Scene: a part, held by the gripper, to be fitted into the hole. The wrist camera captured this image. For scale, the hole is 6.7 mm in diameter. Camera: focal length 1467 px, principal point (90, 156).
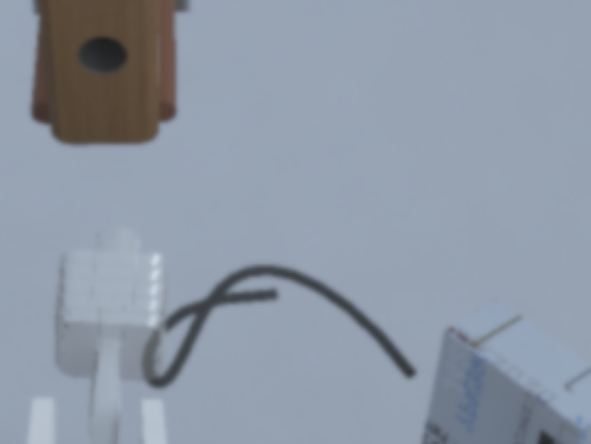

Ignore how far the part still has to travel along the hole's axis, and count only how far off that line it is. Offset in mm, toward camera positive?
-8.3 mm

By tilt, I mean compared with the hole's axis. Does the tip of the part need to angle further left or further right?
Further left

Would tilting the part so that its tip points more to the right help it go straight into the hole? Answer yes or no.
no

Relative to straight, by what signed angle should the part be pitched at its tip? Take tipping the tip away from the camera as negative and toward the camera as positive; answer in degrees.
-5°

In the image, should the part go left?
Yes

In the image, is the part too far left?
No

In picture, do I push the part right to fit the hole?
No
